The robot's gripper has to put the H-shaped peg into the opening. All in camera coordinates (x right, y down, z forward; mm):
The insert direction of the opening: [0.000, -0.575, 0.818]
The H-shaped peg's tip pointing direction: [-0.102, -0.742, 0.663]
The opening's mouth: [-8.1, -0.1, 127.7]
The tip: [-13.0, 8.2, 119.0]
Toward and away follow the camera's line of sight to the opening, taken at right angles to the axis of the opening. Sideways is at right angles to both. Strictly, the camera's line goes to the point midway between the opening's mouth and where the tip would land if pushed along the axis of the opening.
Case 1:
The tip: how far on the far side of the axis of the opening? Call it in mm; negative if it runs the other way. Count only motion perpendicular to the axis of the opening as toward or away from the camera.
2.5
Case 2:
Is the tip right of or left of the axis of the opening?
Left
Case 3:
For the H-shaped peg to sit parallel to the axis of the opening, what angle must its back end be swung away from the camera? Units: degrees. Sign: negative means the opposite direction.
-12
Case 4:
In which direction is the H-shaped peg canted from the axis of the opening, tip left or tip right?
Left
